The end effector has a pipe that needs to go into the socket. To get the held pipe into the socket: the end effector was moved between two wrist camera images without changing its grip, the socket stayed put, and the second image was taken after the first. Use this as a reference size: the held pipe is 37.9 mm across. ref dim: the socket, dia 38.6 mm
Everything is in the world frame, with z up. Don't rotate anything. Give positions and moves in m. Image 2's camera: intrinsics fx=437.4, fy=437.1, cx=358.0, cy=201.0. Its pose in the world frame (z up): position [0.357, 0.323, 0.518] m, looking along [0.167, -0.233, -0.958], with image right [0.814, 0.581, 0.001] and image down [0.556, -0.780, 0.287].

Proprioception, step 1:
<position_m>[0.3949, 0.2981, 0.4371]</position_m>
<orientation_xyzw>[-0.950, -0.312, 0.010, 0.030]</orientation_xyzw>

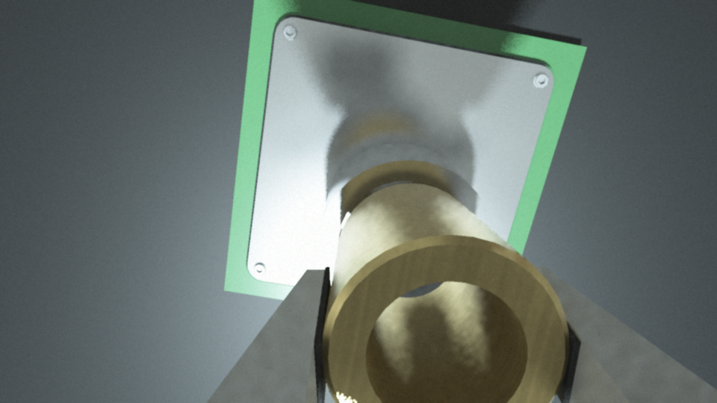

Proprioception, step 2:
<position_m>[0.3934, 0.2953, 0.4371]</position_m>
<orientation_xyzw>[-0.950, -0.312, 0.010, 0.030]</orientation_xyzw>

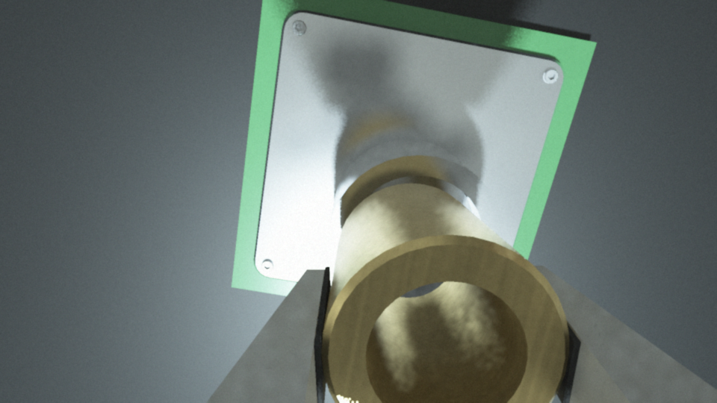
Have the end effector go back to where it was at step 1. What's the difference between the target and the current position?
[0.0015, 0.0028, 0.0000]
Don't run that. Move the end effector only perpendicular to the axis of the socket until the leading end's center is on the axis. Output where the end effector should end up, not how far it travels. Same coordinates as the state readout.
[0.3960, 0.2968, 0.4371]
